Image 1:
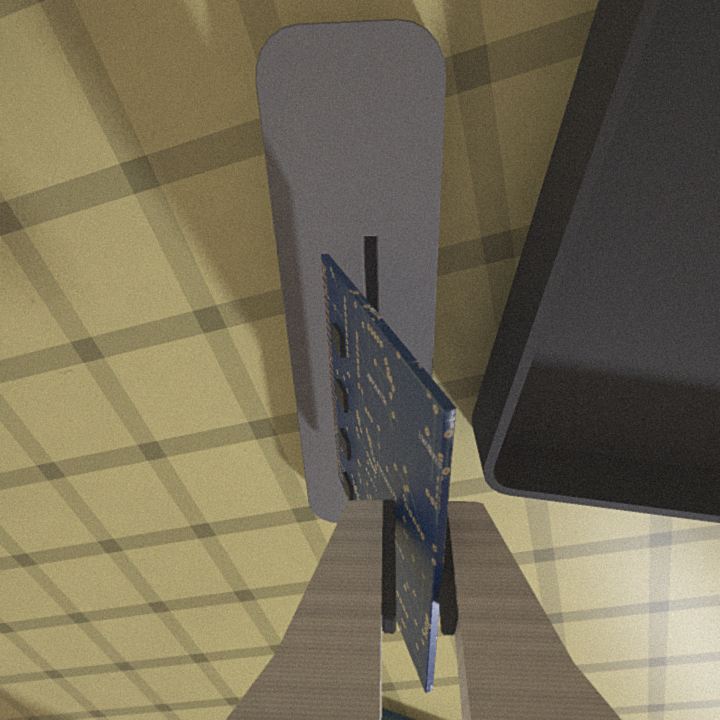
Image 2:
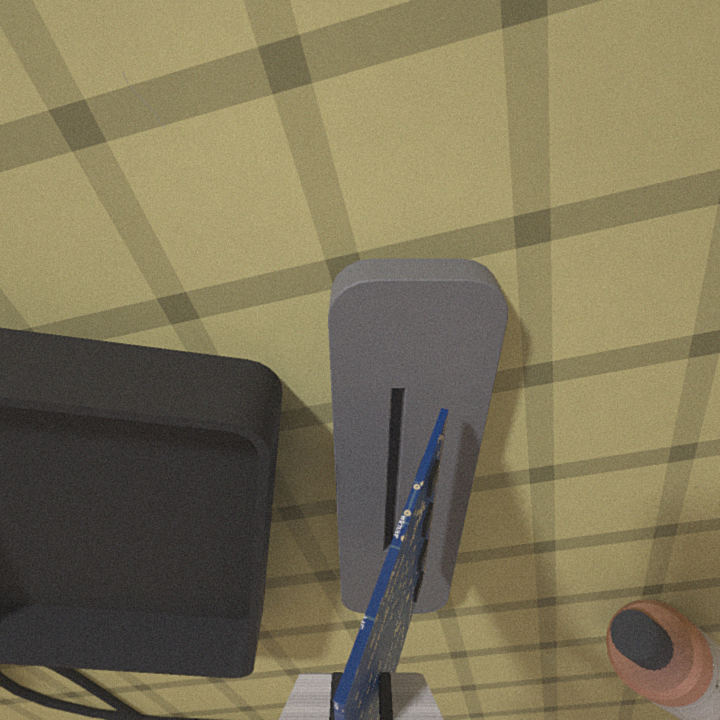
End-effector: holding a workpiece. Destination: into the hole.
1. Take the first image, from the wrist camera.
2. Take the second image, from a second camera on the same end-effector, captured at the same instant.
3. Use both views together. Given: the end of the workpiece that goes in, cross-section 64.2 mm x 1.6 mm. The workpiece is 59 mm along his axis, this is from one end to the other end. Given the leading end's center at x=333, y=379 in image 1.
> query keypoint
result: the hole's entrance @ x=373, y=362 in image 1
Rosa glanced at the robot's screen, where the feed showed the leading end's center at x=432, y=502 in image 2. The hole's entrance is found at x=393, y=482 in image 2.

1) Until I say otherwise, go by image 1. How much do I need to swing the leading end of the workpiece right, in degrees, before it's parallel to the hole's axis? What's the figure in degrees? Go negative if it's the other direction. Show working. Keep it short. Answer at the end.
Leading end at x=333, y=379
50 mm back along its center line: x=414, y=538
If it were straight, that would be at x=302, y=550
The difference has a component of 110.6 px right
At about 6.23 px/mm, that's 110.6 / 6.23 = 17.8 mm
Its back end leans asin(17.8 / 50) = 21° that way, so its leading end points left
Answer: 21
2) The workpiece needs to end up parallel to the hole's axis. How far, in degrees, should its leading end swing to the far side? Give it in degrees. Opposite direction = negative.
-2
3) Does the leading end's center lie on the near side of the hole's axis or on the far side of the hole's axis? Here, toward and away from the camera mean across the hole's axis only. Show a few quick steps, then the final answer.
Image 1: leading end at x=333, y=379, hole at x=373, y=362
Image 2: leading end at x=432, y=502, hole at x=393, y=482
Let g be the gap along the axis, d the offset away from image 1's camera, and s the offset to the right in image 1
s ≈ -9.3 mm
In image 1 it looks 4.6 mm out along the axis: 0.52 g + 0.85 d + 0.06 s = 4.6
In image 2 it looks 5.3 mm out along the axis: 0.78 g - 0.61 d - 0.14 s = 5.3
Solving: g = 6.7 mm, d = 2.0 mm
Answer: Far side
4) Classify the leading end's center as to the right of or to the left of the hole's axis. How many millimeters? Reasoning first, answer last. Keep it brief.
Leading end at x=333, y=379, hole at x=373, y=362
Gap along the axis ≈ 6.7 mm
Pushed straight in, it lands at x=336, y=365
Its miss has a component of 36.2 px left
Scale that way ≈ 3.88 px/mm
Offset = 36.2 / 3.88 = 9.3 mm
Answer: Left, 9.3 mm
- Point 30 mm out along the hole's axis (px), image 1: x=368, y=438
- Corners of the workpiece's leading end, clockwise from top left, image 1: x=320, y=259, x=328, y=258, x=343, y=470, x=337, y=472
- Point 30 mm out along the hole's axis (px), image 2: x=400, y=593
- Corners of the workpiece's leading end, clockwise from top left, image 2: x=441, y=411, x=448, y=412, x=425, y=569, x=420, y=567
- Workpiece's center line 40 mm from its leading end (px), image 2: x=380, y=662
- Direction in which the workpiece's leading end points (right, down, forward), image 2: [0.36, -0.55, 0.75]
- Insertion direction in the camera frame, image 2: [0.00, -0.60, 0.80]
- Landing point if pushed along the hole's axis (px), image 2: x=429, y=480
